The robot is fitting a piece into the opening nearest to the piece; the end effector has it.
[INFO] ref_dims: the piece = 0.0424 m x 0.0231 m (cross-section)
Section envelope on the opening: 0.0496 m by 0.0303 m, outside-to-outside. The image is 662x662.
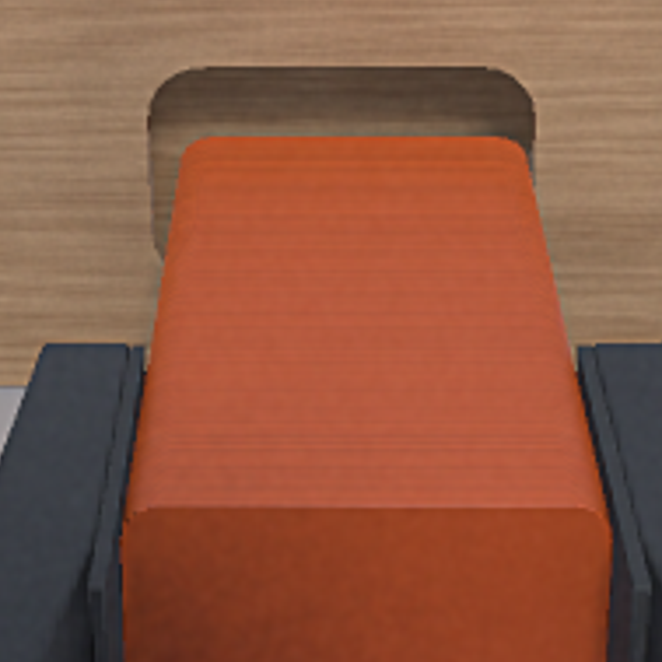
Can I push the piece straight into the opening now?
Yes. It's lined up and straight, so guide it straight in.
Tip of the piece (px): [353, 222]
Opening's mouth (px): [341, 175]
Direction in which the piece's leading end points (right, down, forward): [0.00, -0.30, 0.95]
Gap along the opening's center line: 11.9 mm
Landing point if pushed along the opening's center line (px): [352, 179]
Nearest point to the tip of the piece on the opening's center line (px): [342, 218]
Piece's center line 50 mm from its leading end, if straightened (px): [360, 459]
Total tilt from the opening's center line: 0°
